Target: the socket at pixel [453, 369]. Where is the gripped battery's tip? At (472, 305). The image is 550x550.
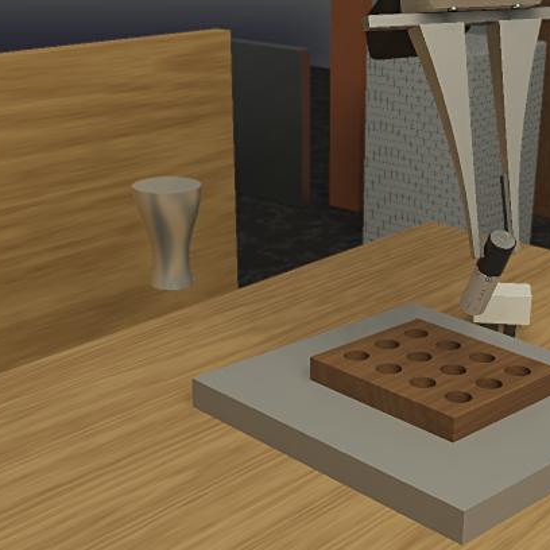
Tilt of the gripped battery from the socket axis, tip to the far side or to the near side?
Far side
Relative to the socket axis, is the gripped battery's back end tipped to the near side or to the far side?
Near side
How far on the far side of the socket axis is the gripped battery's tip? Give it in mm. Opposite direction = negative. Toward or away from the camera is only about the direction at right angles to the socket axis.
-16.2
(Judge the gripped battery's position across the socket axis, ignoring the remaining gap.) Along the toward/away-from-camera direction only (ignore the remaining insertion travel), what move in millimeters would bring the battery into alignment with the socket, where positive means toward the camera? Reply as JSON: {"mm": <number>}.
{"mm": -16.2}
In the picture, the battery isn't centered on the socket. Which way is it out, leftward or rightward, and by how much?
Rightward, 8.1 mm
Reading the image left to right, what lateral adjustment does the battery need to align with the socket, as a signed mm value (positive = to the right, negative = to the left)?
-8.1 mm
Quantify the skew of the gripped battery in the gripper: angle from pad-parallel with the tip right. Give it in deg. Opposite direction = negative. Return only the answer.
-3
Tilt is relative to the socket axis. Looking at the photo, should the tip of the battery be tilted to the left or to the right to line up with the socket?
To the right.
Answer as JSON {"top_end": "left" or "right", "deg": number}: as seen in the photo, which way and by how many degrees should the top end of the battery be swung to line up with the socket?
{"top_end": "left", "deg": 15}
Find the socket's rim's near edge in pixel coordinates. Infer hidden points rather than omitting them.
(452, 375)
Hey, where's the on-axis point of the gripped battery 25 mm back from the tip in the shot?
(486, 273)
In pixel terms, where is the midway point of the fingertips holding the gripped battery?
(495, 255)
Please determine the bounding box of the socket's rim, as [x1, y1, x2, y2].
[439, 364, 466, 375]
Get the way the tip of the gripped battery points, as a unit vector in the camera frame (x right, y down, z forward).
[-0.23, 0.60, 0.77]
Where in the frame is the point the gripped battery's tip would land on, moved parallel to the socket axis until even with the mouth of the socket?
(467, 382)
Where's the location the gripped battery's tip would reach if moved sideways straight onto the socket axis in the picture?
(457, 294)
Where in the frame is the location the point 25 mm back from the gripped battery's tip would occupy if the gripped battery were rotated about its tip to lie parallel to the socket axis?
(474, 260)
